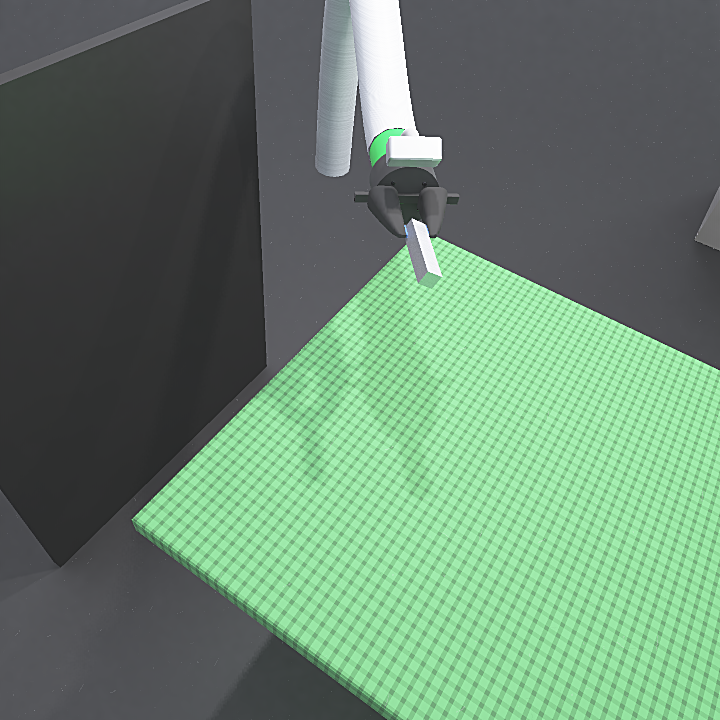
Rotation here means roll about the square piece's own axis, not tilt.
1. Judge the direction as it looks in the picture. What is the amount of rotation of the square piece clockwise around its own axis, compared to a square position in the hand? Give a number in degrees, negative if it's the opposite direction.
25

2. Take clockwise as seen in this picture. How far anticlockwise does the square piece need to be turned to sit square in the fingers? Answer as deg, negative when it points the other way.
25

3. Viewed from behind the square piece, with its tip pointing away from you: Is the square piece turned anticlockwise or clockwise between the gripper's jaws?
Anticlockwise
